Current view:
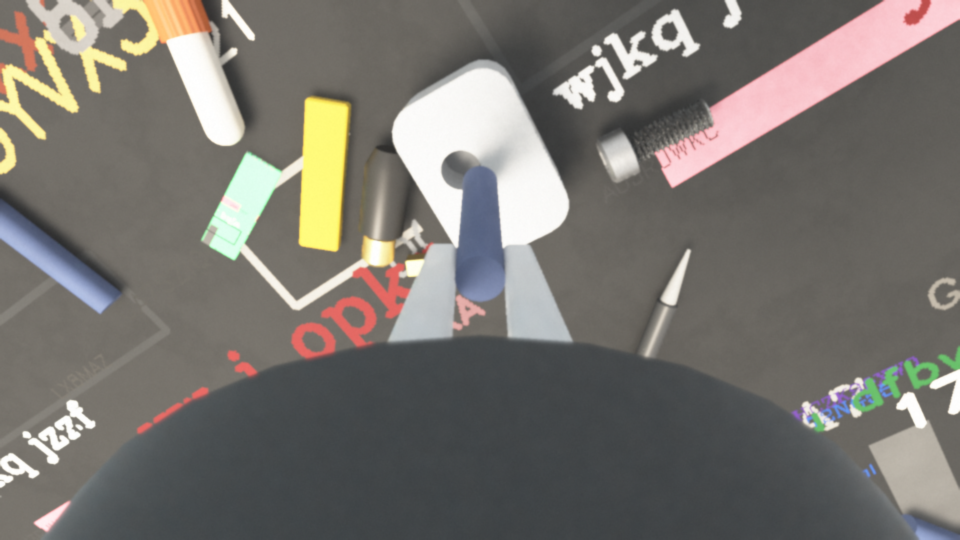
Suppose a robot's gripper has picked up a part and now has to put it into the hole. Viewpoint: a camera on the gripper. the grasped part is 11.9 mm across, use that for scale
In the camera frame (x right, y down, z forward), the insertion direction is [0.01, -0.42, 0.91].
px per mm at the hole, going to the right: 2.9
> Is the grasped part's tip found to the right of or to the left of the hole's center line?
right
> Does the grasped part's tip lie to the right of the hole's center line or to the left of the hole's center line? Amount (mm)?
7 mm right
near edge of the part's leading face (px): [482, 165]
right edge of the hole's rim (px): [481, 172]
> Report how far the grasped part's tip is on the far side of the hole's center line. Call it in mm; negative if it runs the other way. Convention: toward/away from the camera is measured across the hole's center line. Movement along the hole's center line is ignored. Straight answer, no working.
+2
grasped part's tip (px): [480, 182]
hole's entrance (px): [460, 170]
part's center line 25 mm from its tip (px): [480, 209]
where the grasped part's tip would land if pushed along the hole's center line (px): [480, 177]
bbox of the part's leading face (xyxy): [462, 165, 497, 199]
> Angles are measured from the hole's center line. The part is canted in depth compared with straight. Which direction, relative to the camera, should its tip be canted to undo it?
Away from the camera
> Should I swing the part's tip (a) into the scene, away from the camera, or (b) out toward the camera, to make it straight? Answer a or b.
a
